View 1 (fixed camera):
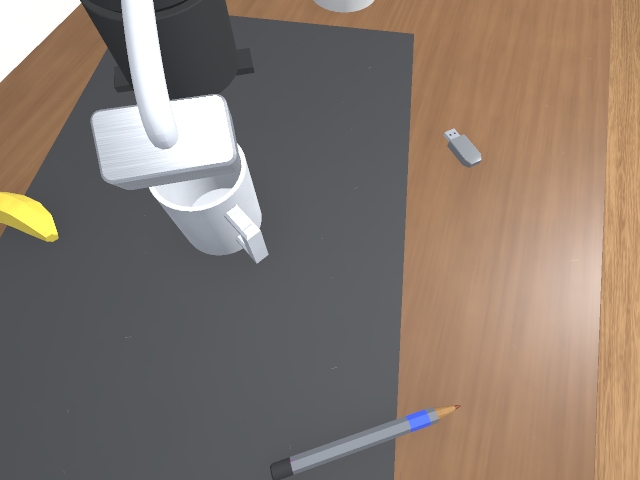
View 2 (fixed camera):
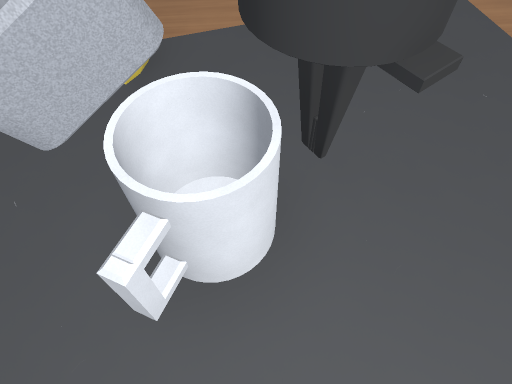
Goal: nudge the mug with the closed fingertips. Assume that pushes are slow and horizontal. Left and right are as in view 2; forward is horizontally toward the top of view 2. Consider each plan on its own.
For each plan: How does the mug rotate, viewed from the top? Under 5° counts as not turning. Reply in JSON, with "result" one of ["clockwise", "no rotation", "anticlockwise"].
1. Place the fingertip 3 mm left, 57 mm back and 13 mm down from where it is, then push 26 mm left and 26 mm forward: {"result": "anticlockwise"}
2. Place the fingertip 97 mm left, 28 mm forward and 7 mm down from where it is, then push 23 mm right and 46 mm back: {"result": "no rotation"}
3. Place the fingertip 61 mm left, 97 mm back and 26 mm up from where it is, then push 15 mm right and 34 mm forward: {"result": "anticlockwise"}
